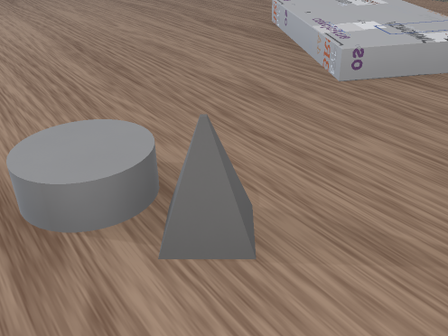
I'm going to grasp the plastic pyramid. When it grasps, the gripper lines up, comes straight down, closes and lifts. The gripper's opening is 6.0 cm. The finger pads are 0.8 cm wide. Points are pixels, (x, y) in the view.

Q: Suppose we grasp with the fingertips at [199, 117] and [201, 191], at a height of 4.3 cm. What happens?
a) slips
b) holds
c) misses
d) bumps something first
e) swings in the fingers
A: b
